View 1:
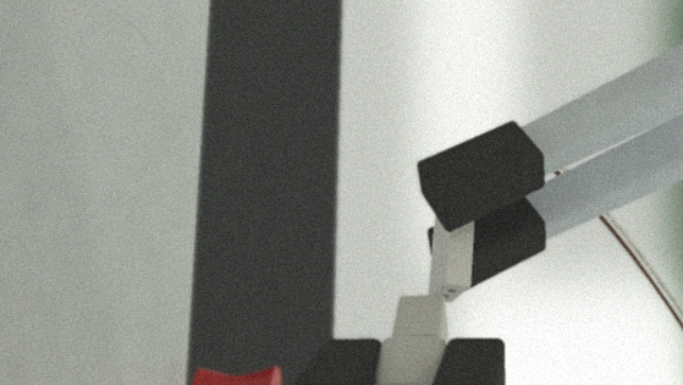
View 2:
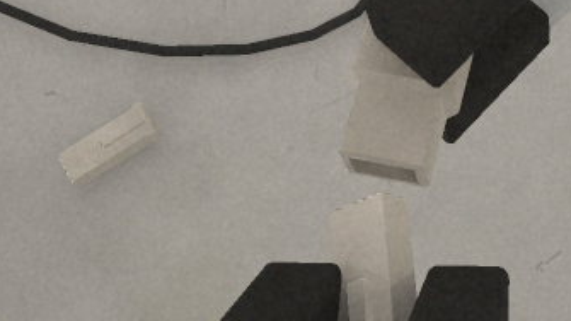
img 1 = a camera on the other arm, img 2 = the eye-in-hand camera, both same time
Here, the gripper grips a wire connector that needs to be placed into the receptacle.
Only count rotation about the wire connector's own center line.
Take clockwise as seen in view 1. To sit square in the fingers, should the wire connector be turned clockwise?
No
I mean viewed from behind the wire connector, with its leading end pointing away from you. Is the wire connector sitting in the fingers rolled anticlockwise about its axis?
Yes
